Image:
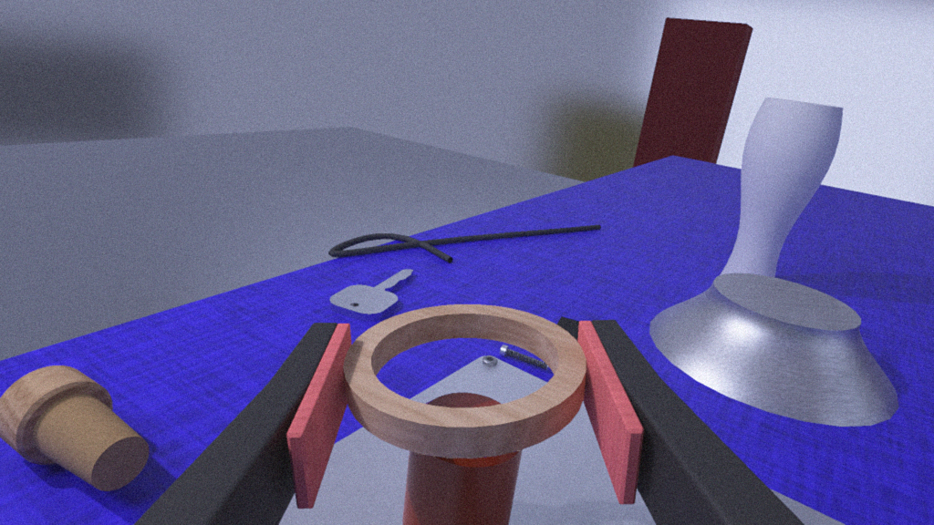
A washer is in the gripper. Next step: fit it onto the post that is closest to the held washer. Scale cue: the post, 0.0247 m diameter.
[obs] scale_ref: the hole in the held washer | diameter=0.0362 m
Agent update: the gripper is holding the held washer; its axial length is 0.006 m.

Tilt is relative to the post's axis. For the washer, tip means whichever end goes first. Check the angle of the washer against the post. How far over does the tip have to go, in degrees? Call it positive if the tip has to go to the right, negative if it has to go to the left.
-7°
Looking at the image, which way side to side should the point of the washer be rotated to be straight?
Left
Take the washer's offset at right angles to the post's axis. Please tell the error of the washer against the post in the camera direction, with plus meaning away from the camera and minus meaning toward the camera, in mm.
-6.1 mm
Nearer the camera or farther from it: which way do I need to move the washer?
Farther from it.
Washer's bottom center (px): (465, 380)
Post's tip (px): (469, 419)
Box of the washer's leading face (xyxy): [346, 328, 583, 459]
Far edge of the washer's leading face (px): (473, 328)
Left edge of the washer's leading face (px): (350, 376)
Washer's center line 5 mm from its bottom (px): (465, 358)
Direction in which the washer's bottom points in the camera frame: [0.01, 0.94, 0.34]
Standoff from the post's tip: 13.5 mm
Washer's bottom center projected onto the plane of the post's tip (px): (457, 436)
